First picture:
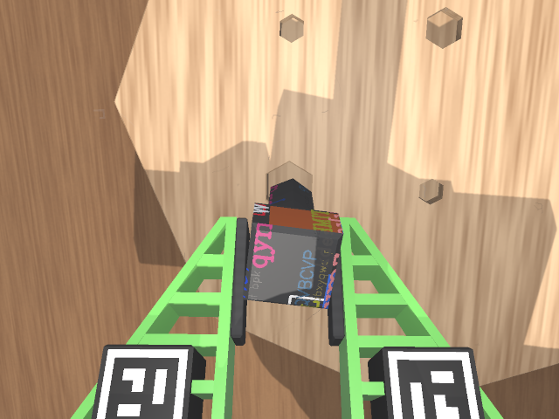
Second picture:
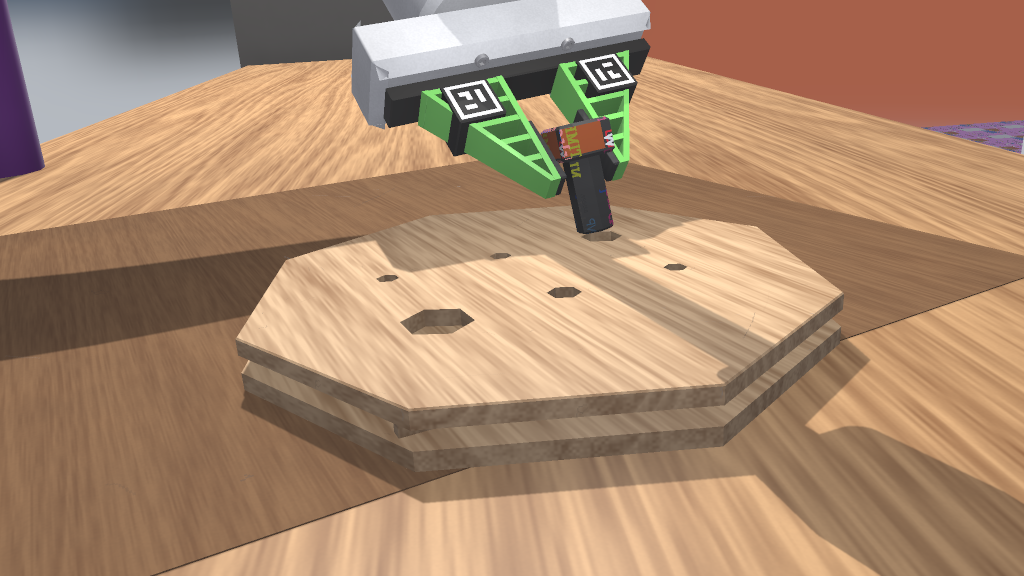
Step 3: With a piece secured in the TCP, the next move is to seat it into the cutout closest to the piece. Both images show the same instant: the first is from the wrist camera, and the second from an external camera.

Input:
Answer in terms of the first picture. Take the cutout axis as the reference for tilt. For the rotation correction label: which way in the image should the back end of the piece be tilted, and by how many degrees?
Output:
Left, 5°

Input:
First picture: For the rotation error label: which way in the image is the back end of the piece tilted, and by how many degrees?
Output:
Right, 5°

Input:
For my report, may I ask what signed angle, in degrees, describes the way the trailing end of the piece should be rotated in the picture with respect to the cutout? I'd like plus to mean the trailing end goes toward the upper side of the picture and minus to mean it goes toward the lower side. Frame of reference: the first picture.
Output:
+12°

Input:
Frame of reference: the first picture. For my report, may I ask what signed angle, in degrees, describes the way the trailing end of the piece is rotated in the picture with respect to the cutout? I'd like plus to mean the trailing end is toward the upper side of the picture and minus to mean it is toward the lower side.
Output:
-12°

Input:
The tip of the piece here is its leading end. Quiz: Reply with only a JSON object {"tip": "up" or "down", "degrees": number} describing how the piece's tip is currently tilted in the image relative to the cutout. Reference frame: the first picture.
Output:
{"tip": "up", "degrees": 12}

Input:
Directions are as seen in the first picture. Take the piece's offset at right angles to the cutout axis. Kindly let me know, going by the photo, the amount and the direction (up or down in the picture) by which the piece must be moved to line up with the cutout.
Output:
Up, 2.9 mm

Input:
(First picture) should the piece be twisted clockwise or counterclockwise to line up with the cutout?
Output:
counterclockwise

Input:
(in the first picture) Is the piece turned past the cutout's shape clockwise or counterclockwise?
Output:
clockwise
